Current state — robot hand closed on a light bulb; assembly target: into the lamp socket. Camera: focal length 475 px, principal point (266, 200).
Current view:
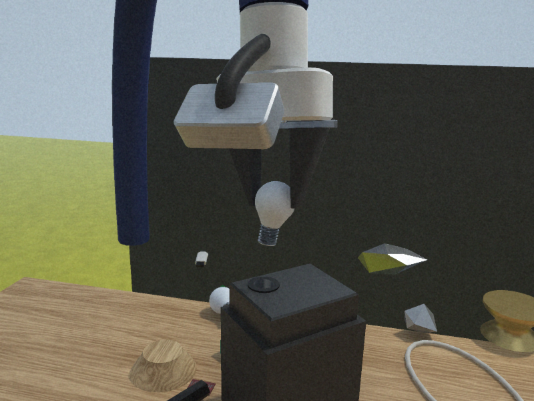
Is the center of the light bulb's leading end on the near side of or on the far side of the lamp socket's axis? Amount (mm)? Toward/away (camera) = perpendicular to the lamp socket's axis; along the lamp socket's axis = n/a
near side, 2.5 mm
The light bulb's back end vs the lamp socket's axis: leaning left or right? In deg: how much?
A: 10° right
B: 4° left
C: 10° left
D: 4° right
A
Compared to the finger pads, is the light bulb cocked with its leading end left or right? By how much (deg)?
left, 14°
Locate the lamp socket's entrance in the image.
(263, 283)
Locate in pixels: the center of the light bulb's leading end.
(266, 242)
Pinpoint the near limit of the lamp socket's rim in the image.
(263, 288)
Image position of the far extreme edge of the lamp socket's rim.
(263, 279)
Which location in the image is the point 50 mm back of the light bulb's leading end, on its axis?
(278, 188)
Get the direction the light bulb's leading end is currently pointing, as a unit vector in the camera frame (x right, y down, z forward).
[-0.20, 0.95, 0.25]
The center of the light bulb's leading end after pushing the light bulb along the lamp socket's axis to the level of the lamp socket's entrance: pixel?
(265, 285)
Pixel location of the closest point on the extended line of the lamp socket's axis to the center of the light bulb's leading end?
(264, 241)
